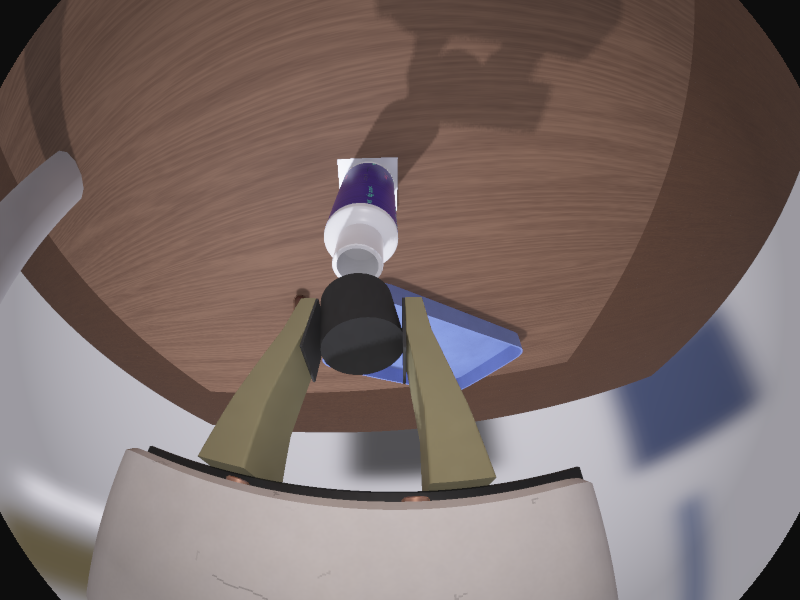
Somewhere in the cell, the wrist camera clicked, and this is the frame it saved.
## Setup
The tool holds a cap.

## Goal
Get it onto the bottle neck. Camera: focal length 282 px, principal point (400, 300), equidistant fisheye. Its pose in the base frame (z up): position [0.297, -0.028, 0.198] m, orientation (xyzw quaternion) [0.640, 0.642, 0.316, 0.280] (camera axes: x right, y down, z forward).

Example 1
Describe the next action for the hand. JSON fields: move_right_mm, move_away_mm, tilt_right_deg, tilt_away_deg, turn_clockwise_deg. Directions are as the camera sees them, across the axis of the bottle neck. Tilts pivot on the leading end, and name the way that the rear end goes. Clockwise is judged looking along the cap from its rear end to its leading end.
{"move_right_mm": -1.2, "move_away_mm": -4.6, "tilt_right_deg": -8, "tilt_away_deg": 6, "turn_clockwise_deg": 0}
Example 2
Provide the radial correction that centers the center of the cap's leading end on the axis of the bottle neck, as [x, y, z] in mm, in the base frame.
[-4.7, -0.4, -0.5]
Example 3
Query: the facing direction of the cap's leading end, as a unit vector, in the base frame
[0.19, -0.16, -0.97]
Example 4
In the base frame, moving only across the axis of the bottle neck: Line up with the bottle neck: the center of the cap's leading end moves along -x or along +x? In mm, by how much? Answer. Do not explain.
-x, 4.7 mm
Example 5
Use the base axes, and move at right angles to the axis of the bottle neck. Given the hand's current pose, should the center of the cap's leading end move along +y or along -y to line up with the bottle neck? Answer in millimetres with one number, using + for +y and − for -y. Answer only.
-0.4
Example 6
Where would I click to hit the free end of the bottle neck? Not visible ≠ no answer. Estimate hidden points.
(357, 266)
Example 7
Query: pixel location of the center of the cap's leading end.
(356, 302)
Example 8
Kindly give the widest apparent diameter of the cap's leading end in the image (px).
71 px
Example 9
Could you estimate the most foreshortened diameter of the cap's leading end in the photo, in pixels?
55 px
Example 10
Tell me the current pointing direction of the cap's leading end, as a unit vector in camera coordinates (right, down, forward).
[-0.21, -0.62, 0.76]
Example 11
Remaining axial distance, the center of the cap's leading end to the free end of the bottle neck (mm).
18.8 mm
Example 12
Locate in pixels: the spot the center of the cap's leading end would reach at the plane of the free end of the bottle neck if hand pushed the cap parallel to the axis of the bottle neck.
(359, 274)
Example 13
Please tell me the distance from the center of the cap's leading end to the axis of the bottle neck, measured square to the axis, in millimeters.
4.8 mm
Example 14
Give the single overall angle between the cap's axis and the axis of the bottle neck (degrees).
10 degrees
